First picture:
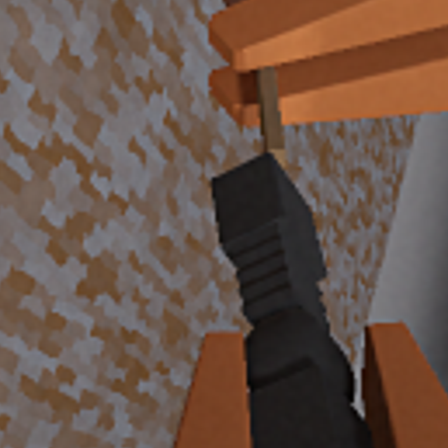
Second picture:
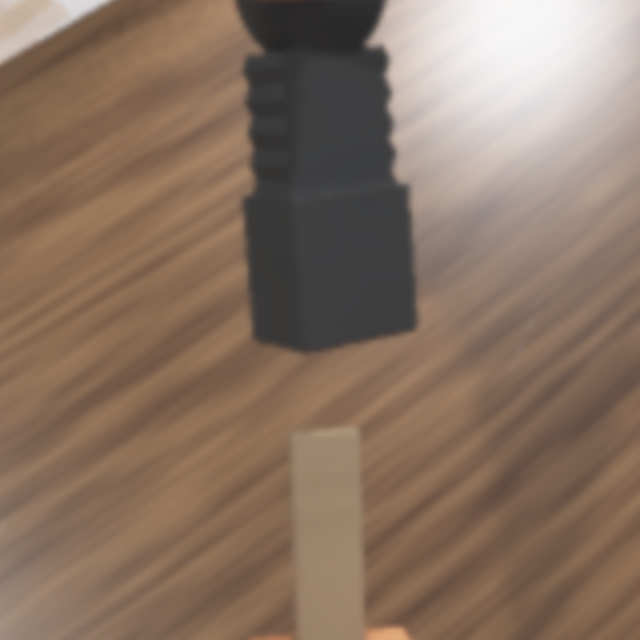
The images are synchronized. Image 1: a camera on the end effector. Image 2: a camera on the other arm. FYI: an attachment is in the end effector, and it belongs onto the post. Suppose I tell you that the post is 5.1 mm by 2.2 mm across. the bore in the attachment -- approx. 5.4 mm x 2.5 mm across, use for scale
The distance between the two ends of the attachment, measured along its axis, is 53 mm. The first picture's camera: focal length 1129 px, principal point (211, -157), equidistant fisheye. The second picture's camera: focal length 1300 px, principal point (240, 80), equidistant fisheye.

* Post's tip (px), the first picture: (275, 166)
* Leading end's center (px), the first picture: (260, 194)
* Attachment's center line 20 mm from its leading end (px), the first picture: (288, 324)
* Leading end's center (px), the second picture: (335, 336)
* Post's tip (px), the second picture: (323, 432)
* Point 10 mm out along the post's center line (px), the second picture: (318, 298)
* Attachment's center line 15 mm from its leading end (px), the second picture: (321, 136)
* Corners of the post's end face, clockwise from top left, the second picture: (287, 431), (356, 427), (360, 433), (289, 437)
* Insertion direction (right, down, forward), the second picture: [0.04, 1.00, -0.07]
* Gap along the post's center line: 7 mm
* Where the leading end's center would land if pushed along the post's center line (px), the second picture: (338, 425)
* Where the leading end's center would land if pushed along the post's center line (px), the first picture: (257, 157)
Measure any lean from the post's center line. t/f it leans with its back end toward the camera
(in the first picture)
false
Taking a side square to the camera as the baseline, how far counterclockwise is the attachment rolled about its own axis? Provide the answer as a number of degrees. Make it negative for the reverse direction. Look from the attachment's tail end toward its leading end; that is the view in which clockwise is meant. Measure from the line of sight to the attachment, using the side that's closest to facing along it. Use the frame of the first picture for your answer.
18
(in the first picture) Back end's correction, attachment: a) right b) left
b
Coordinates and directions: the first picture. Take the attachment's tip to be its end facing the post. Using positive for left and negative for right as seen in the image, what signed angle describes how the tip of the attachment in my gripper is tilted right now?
4°
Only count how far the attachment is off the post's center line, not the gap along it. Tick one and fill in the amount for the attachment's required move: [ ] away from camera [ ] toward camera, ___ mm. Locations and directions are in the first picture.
Away from camera, 2 mm
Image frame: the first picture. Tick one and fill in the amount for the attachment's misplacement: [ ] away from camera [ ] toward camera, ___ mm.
Toward camera, 2 mm
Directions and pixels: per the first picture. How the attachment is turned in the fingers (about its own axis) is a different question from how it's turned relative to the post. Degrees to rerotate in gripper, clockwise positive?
+28°
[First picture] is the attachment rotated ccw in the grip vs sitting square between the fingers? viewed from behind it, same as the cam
yes
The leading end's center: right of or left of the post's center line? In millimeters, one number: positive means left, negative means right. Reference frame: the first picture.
2
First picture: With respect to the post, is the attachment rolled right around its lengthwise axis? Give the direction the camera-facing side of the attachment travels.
No
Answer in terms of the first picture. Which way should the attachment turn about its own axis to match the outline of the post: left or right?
Right
